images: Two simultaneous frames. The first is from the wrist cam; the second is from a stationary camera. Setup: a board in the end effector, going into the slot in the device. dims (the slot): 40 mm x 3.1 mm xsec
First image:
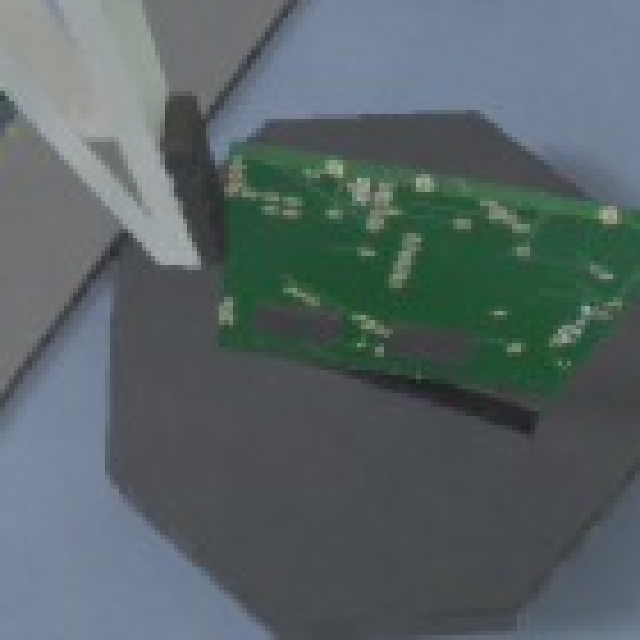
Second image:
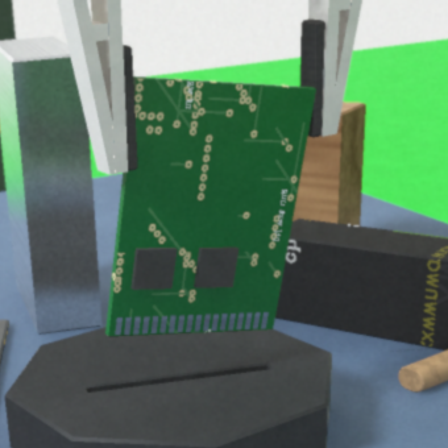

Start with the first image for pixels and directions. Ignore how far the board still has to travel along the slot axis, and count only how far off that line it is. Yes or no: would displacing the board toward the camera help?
No
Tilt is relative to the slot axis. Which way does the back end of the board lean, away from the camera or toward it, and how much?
Toward the camera, 4 degrees.
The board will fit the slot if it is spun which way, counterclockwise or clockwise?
clockwise
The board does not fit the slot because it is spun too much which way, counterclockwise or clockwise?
counterclockwise
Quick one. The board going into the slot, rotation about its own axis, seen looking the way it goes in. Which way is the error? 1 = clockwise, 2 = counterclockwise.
2
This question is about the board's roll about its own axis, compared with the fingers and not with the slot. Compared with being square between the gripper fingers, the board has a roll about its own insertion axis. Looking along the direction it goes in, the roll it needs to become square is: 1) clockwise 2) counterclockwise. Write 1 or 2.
2
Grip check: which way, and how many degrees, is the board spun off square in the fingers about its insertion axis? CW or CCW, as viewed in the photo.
CW 4°
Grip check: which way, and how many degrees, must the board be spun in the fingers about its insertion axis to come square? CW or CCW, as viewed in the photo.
CCW 4°
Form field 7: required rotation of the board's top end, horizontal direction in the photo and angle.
Left, 9°
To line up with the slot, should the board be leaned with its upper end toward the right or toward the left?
Its upper end should be leaned toward the left.
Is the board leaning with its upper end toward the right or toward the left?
Its upper end is leaning toward the right.
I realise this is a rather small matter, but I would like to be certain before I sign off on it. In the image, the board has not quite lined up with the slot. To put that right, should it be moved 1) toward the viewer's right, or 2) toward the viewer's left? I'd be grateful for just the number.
2
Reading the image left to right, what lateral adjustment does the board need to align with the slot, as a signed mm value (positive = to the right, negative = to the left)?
-0.9 mm
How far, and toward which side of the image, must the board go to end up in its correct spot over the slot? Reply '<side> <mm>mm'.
left 0.9mm
